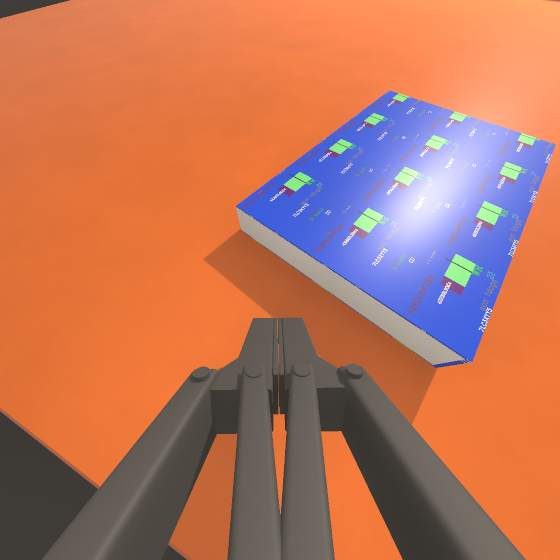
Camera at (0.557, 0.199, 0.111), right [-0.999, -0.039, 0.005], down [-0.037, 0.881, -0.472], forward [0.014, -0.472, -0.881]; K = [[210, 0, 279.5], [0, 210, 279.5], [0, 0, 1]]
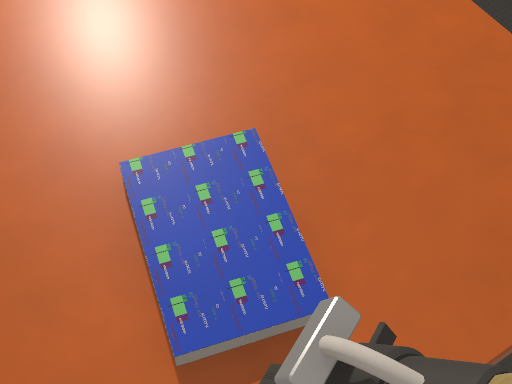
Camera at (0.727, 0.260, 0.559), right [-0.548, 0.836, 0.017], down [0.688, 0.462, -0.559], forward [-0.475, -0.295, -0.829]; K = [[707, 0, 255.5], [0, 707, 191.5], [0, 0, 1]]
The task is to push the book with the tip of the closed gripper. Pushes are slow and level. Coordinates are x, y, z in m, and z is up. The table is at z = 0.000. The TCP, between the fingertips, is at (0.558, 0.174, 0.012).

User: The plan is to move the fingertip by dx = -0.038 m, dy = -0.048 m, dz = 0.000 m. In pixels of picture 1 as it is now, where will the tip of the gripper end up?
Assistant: (347, 253)

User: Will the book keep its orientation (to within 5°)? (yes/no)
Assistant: yes
